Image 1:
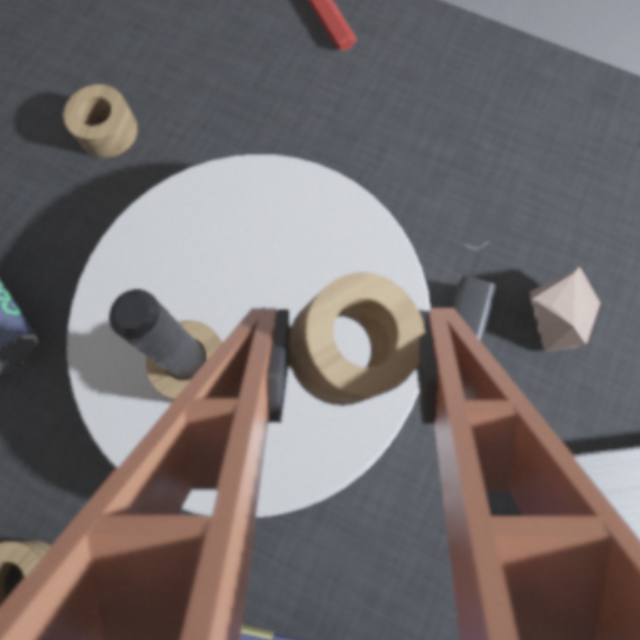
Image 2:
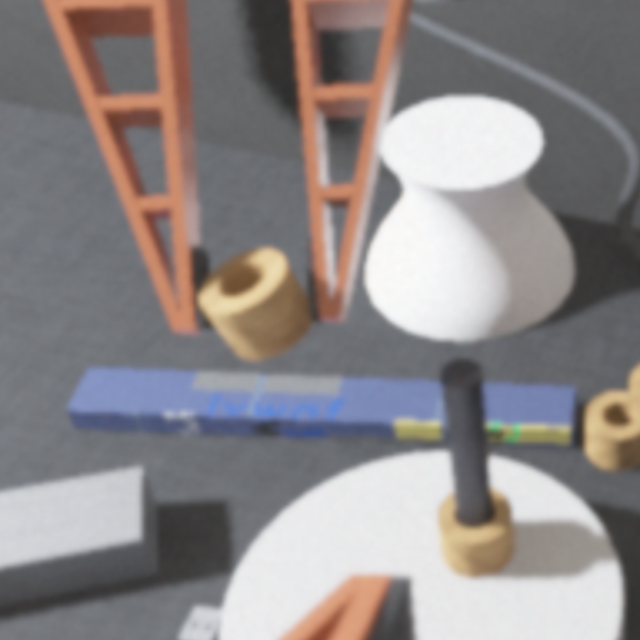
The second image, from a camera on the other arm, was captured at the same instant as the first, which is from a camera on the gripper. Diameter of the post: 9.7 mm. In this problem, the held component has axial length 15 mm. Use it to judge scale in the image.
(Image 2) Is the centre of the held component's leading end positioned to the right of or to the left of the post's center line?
left

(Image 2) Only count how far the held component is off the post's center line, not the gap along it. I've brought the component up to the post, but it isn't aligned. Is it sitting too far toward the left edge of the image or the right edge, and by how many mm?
The left edge, 38.6 mm

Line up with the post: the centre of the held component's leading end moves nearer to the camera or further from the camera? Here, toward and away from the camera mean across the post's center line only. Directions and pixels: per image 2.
nearer

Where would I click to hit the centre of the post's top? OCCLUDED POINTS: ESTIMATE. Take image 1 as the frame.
(131, 311)

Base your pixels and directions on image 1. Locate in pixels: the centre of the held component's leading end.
(340, 348)

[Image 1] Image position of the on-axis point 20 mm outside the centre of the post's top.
(100, 283)

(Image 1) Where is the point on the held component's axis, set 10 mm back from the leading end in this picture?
(357, 337)

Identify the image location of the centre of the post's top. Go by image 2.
(460, 368)

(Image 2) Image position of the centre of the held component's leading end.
(274, 328)

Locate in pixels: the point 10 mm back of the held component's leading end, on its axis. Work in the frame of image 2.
(253, 296)

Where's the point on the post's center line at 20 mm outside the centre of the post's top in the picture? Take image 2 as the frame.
(454, 302)

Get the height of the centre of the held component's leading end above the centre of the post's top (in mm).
9.3

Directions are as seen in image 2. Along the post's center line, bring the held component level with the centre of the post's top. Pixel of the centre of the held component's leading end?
(281, 358)

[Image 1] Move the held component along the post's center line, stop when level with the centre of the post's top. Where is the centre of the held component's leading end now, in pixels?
(341, 357)
